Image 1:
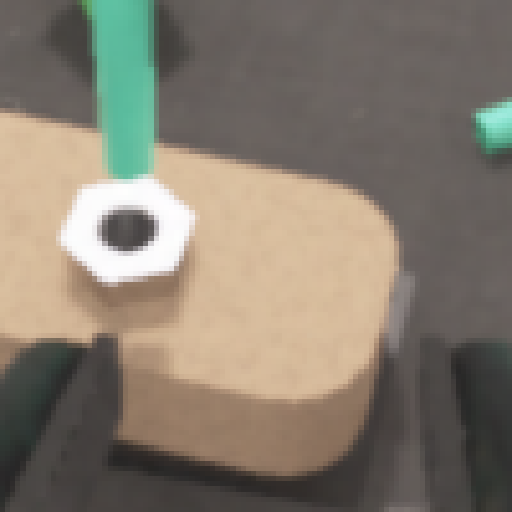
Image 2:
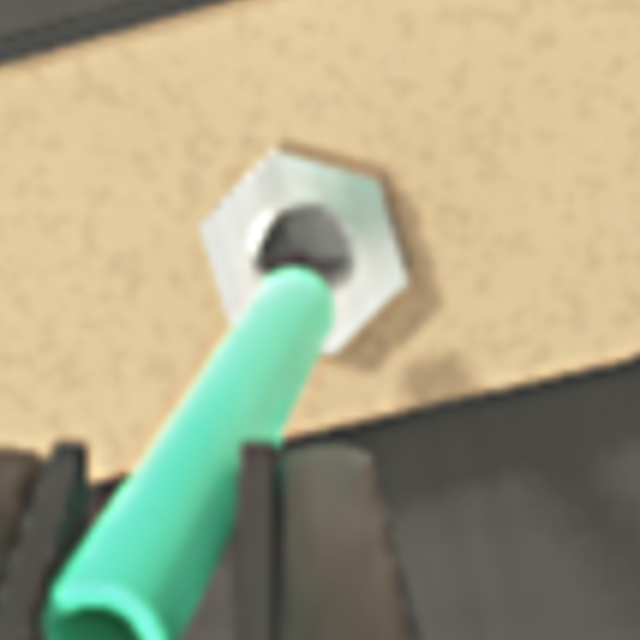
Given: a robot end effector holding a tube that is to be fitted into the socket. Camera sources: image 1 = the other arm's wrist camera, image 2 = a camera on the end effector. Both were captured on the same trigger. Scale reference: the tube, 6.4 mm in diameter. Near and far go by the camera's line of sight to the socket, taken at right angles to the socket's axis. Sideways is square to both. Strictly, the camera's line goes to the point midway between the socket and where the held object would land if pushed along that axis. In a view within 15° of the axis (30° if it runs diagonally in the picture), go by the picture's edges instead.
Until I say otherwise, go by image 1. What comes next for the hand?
Move the tube 0.7 mm to the left and 1.7 mm further from the camera. Then slide it straight in.
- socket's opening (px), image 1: (127, 228)
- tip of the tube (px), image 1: (129, 164)
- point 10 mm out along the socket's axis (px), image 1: (124, 178)
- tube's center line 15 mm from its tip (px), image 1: (125, 78)
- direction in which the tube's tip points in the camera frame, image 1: [-0.08, 0.63, 0.77]
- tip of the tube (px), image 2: (295, 311)
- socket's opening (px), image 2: (302, 253)
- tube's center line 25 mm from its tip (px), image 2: (236, 412)
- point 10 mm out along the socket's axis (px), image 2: (283, 283)
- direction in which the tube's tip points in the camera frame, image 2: [0.16, -0.23, 0.96]
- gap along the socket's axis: 14.7 mm
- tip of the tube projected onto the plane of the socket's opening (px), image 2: (321, 265)
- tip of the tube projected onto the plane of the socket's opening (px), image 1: (133, 238)

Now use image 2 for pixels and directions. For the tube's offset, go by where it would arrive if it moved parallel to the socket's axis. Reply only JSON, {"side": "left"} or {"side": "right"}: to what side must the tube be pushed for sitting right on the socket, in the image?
{"side": "left"}

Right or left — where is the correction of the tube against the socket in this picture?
Left
